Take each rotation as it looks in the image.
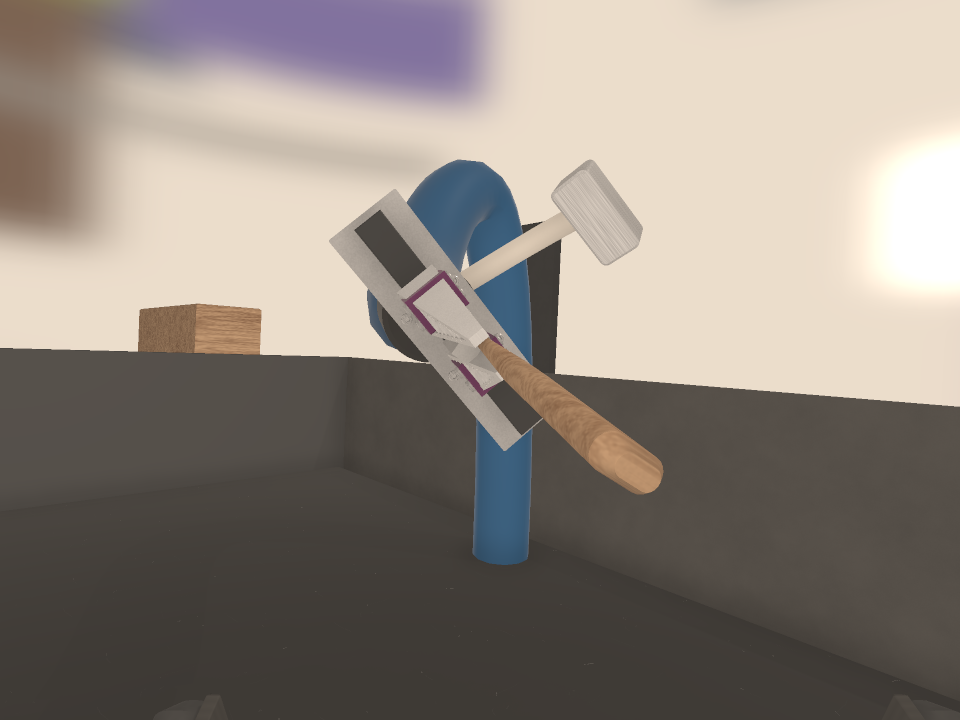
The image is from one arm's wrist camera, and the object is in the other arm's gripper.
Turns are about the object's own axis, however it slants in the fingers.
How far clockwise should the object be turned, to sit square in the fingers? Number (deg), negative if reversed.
17.2
